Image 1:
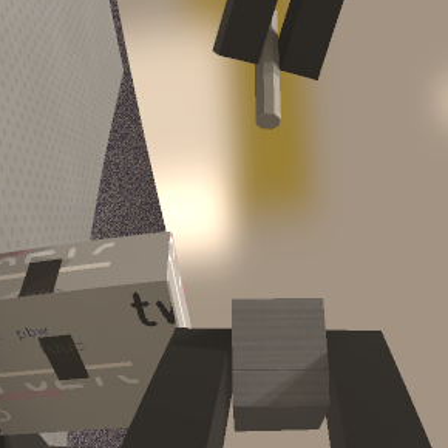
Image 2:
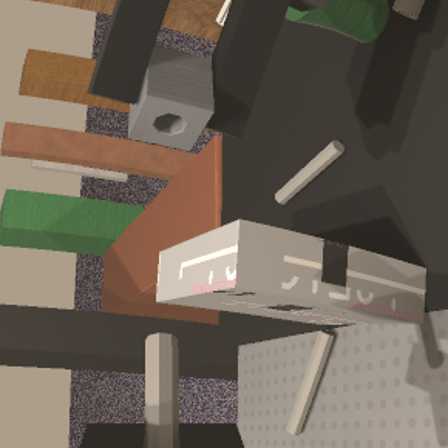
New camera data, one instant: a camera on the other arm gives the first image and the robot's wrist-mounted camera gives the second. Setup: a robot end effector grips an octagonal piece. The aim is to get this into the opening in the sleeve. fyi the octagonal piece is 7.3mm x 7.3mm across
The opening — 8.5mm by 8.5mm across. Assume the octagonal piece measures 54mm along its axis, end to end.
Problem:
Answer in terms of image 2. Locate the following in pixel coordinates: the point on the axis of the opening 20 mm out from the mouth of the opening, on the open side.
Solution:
[169, 177]
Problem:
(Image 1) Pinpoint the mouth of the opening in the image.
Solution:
[275, 318]
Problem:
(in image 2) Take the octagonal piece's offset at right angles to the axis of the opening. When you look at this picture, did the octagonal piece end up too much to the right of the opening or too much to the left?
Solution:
left
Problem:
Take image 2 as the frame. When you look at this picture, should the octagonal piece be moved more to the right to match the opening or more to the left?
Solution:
right
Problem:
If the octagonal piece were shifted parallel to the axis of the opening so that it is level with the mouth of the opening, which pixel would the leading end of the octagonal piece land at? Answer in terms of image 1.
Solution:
[275, 324]
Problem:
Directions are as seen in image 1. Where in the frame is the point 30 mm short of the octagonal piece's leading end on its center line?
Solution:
[266, 55]
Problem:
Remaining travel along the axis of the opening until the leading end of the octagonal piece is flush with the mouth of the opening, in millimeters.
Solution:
66.6 mm
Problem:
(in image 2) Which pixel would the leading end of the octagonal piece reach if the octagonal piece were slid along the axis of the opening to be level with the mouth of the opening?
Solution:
[165, 131]
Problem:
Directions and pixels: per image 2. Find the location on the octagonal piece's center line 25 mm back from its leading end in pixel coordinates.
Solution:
[161, 438]
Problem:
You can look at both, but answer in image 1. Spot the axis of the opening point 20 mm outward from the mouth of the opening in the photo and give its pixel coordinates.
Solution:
[272, 245]
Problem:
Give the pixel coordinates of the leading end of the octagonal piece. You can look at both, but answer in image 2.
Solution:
[161, 338]
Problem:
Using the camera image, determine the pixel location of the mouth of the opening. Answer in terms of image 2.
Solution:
[169, 124]
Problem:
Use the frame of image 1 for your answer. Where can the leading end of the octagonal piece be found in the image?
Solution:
[268, 122]
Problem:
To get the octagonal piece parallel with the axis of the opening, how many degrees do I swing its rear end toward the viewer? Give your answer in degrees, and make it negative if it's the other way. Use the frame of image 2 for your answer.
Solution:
-5
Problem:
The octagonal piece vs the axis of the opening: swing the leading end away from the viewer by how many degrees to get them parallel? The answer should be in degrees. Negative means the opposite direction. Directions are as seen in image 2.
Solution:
-5
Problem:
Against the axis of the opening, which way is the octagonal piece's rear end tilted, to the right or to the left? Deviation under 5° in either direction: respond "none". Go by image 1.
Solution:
none
